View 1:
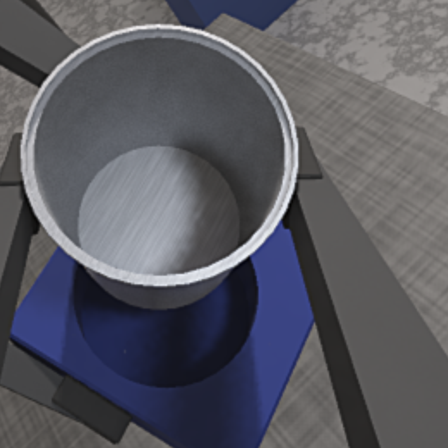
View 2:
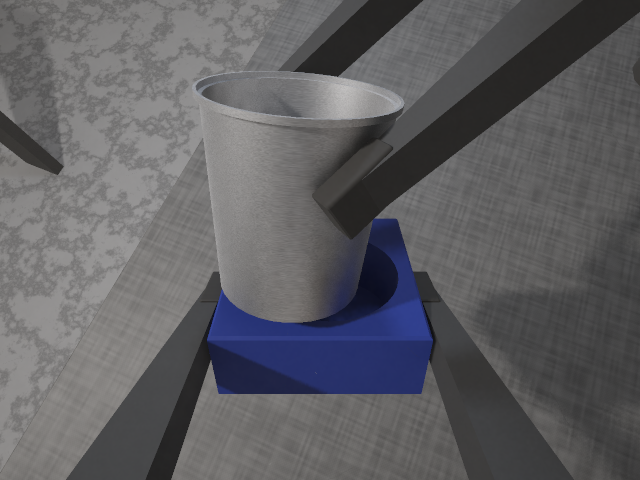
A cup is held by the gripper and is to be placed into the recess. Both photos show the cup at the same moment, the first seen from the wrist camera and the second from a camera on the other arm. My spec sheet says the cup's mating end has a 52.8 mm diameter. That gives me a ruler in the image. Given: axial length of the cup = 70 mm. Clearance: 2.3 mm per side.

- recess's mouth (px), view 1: (165, 288)
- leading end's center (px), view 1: (159, 222)
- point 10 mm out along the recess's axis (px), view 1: (165, 279)
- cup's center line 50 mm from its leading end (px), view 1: (159, 172)
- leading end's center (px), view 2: (290, 276)
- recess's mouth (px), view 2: (329, 272)
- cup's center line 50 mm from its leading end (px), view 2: (296, 152)
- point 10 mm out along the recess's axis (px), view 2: (329, 252)
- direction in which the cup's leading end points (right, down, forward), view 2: [-0.08, 0.85, 0.51]
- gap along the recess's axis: 6.7 mm
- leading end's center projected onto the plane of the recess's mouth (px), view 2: (290, 289)
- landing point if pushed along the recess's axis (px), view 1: (159, 230)
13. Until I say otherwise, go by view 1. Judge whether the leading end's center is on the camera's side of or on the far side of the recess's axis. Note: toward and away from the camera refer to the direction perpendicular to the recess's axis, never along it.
far side
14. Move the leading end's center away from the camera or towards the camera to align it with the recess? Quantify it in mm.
towards, 18.9 mm
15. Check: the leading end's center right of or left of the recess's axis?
left
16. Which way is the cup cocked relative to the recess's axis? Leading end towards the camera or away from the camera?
away
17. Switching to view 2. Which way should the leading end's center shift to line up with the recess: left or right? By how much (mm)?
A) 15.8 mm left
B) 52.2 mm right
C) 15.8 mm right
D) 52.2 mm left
C
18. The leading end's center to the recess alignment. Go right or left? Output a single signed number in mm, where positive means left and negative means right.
-15.8
